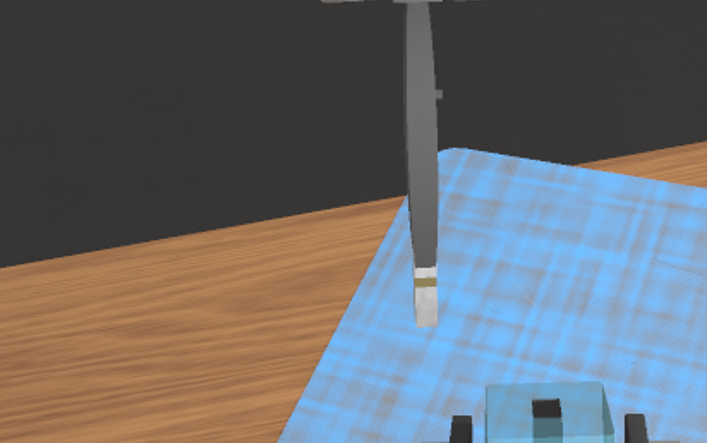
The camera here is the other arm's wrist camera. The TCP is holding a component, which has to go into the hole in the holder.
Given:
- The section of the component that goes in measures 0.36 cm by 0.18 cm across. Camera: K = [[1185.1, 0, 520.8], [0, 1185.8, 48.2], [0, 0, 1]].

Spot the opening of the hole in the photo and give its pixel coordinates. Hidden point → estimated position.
[546, 408]
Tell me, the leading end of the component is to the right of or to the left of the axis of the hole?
Left
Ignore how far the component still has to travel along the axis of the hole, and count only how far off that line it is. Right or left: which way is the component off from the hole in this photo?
It's off to the left.
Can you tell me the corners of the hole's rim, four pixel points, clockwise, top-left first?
[531, 399], [559, 398], [562, 417], [533, 418]
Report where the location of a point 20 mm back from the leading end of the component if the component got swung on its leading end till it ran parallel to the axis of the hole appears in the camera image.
[418, 81]
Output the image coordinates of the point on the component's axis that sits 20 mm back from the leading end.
[418, 81]
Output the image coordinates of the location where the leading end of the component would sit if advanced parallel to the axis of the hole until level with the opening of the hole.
[428, 397]
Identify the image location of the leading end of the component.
[426, 321]
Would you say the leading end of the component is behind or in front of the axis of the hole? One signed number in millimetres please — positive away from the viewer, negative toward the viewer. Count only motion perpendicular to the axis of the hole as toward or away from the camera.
3
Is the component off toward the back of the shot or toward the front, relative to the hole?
Toward the back
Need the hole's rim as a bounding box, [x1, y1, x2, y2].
[531, 398, 562, 418]
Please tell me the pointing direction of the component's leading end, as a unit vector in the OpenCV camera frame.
[0.02, 1.00, 0.07]
